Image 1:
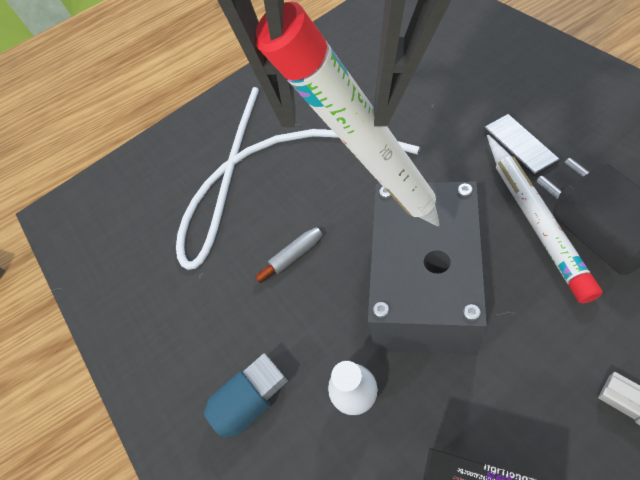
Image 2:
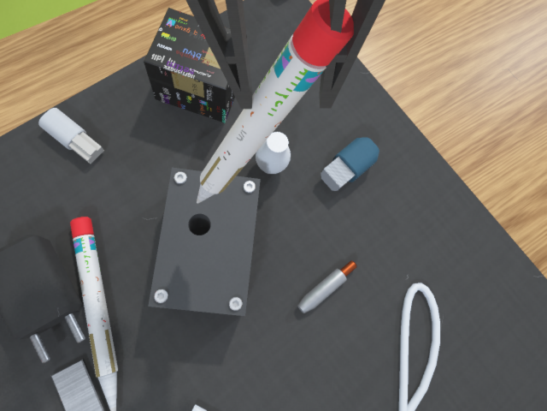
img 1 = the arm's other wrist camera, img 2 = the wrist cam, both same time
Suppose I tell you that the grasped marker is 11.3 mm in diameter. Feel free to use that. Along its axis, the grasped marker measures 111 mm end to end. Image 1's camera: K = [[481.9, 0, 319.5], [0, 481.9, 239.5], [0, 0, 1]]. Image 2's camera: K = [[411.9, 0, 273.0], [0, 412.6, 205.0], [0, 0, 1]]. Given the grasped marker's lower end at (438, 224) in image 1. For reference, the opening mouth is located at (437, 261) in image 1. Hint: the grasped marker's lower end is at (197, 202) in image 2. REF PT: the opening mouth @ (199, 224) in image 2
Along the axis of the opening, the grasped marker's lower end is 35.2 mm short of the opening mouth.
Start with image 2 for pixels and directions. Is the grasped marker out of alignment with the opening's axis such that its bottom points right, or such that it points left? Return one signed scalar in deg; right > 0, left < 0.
-18
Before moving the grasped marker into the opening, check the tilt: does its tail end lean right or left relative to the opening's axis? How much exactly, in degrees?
18° right
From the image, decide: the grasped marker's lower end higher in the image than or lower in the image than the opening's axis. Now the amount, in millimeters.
3 mm higher
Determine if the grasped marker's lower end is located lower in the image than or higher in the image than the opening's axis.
Higher
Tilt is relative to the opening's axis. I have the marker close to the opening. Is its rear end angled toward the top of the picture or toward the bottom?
Top
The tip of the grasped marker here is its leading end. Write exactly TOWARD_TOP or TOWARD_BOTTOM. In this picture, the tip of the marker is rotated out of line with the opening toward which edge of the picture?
TOWARD_BOTTOM
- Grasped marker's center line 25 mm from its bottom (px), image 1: (417, 199)
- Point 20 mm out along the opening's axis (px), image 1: (438, 238)
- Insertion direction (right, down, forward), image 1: [0.18, 0.51, 0.84]
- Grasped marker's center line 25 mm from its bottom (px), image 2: (215, 178)
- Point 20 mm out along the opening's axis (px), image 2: (197, 216)
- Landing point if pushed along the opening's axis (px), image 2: (201, 219)
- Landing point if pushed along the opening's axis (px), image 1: (436, 267)
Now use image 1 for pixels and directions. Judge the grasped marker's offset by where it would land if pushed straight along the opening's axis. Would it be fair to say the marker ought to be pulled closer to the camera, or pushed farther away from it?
pushed
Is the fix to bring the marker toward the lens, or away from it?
Away from the lens, 3 mm.
